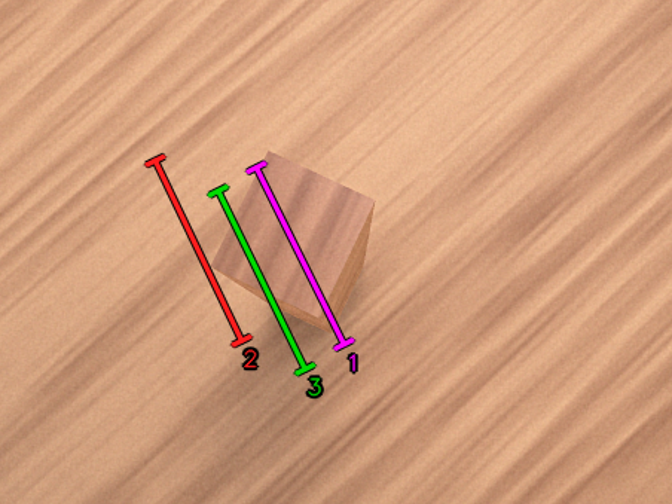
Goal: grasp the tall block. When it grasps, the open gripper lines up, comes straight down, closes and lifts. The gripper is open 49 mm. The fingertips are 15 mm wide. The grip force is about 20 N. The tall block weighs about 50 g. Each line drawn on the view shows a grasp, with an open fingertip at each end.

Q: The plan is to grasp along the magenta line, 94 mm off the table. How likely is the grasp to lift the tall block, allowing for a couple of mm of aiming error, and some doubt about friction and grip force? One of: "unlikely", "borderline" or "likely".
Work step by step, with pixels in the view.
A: Open fingertips: (256, 167) and (344, 344)
Way in: clear.
The fingers overlap it by 31 mm from their tips.
Width at the pads: 35 mm
Once gripped, the pads press on it head-on.
Weight: about 50 g
Center of mass: (308, 266), 1 mm horizontally from the middle of where it's gripped
The pads can hold that.
Answer: likely
